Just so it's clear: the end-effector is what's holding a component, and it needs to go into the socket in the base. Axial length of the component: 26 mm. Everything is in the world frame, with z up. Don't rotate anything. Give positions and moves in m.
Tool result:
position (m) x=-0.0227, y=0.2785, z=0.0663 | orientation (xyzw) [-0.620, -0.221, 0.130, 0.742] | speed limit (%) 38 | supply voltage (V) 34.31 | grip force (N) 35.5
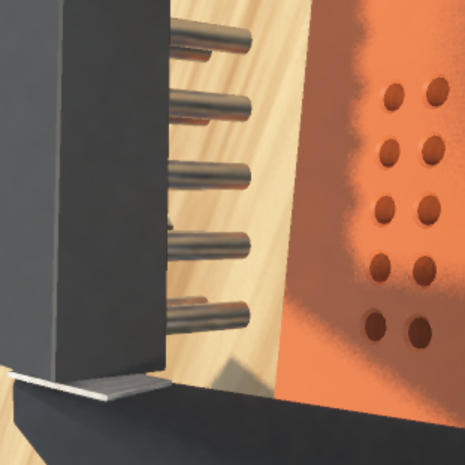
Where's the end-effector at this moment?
x=-0.0227, y=0.2785, z=0.0663
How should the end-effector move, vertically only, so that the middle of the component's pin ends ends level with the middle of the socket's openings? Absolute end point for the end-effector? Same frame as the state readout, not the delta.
x=-0.0227, y=0.2785, z=0.0383
